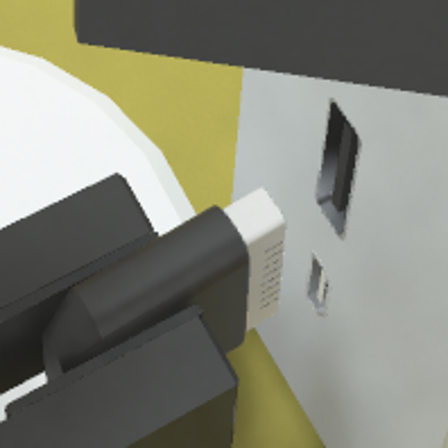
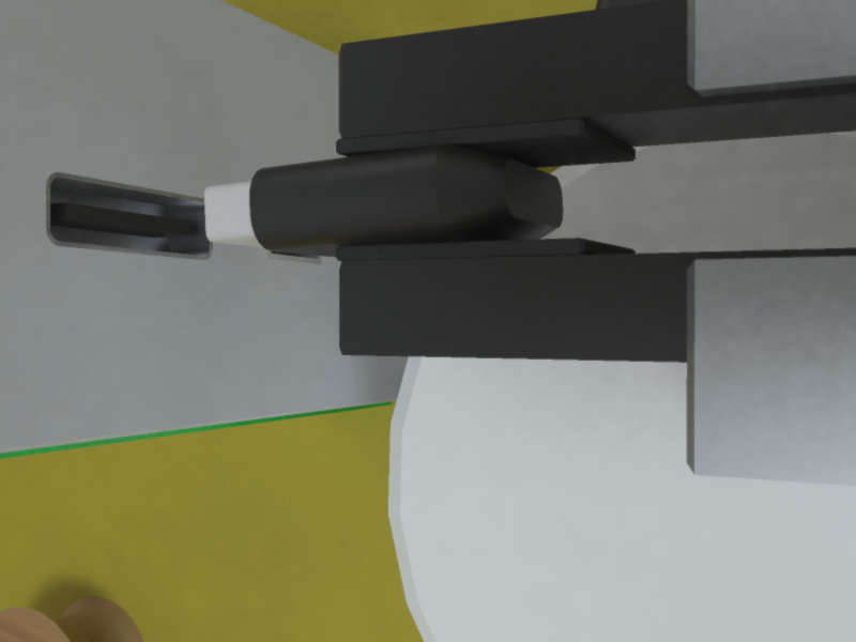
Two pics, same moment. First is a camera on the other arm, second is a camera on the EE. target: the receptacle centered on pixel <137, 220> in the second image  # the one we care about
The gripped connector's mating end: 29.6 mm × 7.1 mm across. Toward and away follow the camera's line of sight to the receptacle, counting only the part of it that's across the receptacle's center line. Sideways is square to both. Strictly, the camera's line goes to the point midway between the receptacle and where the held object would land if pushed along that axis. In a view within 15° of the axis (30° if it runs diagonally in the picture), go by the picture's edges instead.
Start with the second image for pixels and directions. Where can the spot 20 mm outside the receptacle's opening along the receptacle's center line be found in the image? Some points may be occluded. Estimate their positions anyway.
(263, 211)
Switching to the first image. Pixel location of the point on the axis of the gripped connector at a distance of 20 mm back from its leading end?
(163, 315)
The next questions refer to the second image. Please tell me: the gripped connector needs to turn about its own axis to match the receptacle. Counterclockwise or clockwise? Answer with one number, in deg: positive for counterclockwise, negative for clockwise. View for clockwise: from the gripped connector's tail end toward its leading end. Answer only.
-0.9
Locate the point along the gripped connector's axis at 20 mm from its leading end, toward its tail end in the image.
(398, 209)
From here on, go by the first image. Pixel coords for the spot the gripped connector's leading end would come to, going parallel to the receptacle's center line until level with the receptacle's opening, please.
(331, 217)
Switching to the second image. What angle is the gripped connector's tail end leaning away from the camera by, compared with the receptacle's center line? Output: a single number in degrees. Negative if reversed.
+1.1
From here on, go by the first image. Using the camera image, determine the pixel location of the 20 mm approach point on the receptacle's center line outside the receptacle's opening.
(227, 229)
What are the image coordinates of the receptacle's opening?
(337, 170)
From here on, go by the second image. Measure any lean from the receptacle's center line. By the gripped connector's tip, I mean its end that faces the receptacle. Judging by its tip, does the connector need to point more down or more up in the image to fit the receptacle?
up
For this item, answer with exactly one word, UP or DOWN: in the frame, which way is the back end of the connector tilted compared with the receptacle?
UP
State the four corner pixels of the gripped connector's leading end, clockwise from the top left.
(202, 185), (324, 207), (326, 253), (205, 241)
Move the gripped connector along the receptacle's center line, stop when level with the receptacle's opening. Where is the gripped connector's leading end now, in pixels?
(203, 226)
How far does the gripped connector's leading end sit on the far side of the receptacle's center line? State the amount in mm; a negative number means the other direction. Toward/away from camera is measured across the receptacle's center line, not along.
+14
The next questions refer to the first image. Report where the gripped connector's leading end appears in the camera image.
(270, 250)
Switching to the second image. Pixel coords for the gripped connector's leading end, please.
(270, 222)
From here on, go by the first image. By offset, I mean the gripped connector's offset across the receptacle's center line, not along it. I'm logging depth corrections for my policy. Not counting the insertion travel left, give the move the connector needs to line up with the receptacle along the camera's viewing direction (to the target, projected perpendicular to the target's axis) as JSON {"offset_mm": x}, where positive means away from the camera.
{"offset_mm": -12}
